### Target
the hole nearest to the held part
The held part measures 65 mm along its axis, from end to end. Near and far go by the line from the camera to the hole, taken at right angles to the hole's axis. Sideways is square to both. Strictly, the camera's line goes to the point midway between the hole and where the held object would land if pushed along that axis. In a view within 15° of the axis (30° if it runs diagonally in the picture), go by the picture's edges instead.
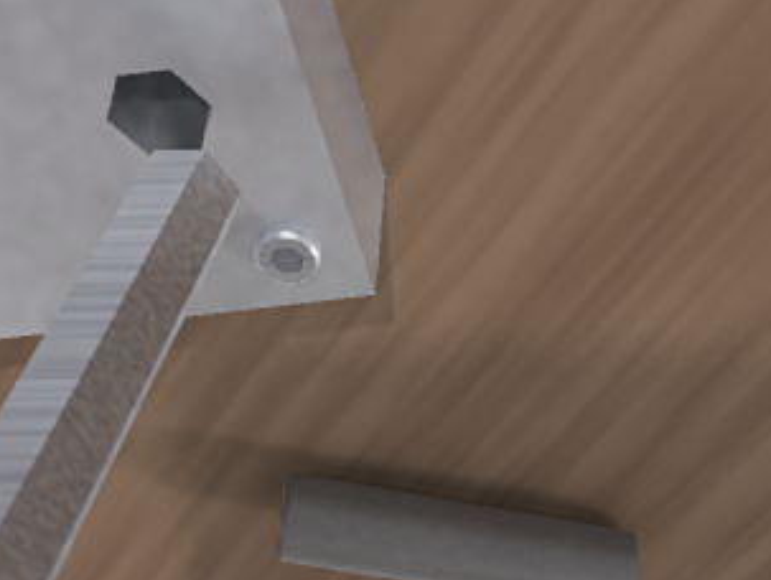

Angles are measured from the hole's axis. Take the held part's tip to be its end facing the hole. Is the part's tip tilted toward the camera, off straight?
No.

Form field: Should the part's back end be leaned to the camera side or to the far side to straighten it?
The back end should be leaned 7° to the far side.

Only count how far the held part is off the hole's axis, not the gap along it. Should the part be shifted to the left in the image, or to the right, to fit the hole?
It should be shifted to the left.

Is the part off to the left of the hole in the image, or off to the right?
It's off to the right.

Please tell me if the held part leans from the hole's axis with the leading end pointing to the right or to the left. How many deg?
right, 9 deg

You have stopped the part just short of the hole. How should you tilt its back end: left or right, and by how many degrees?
Right, 9°

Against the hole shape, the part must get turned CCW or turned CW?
CCW
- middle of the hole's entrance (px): (159, 113)
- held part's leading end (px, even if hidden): (192, 189)
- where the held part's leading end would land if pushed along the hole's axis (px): (204, 121)
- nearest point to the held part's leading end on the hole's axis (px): (145, 181)
